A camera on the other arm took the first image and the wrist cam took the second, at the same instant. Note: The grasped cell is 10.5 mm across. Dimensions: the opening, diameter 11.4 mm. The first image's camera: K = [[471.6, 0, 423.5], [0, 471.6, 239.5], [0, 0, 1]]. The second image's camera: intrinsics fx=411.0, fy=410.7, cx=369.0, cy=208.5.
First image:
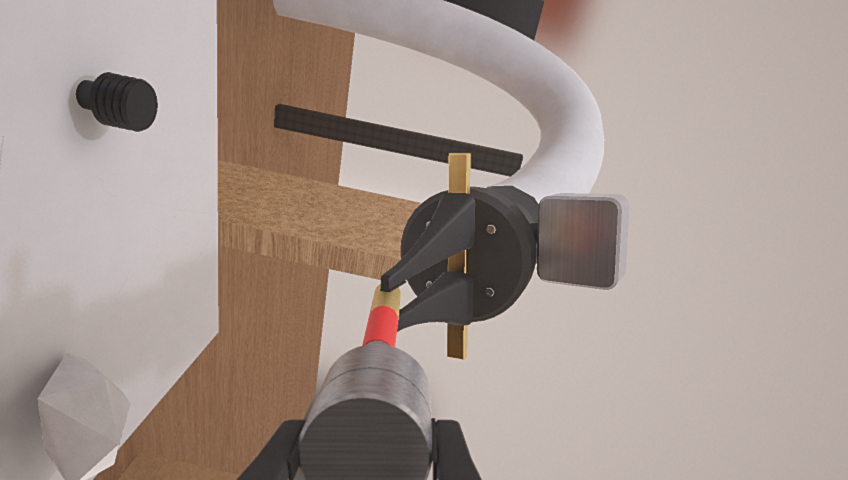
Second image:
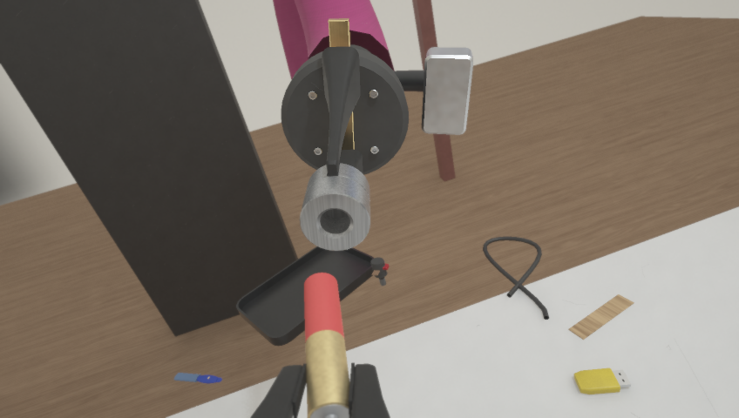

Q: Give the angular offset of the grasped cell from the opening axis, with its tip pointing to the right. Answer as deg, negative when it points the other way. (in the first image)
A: 1.8
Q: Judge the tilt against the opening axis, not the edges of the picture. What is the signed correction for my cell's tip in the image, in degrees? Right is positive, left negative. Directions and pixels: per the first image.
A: -1.8°
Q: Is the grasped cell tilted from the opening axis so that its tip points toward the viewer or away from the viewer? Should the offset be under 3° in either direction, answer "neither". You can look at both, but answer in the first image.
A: away
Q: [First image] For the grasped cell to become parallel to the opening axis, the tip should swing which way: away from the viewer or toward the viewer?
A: toward
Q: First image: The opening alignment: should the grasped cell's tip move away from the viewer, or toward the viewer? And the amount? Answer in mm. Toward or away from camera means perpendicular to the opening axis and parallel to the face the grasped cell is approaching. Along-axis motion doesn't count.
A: toward, 3.3 mm
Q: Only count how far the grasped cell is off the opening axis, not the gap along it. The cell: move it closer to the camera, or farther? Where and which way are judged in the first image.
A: Closer
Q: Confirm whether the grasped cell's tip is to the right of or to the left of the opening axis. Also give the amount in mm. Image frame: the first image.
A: left, 2.2 mm
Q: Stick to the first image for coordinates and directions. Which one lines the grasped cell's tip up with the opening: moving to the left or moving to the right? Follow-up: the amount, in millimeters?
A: right, 2.2 mm
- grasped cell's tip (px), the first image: (377, 354)
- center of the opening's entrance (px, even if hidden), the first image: (376, 394)
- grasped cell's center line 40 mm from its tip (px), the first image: (386, 298)
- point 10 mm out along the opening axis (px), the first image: (380, 375)
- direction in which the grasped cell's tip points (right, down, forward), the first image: [0.00, 0.32, -0.95]
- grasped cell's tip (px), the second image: (320, 284)
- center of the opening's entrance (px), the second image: (334, 223)
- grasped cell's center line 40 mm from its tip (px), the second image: (329, 401)
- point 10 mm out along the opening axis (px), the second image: (333, 239)
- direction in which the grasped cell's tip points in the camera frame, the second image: [-0.15, -0.53, 0.83]
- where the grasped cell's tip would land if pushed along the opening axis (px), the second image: (328, 229)
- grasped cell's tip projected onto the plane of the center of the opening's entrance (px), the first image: (365, 404)
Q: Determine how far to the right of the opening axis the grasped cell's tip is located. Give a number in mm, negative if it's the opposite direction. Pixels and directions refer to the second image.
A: -2.2
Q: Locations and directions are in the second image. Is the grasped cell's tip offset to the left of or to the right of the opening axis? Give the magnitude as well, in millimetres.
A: left, 2.2 mm
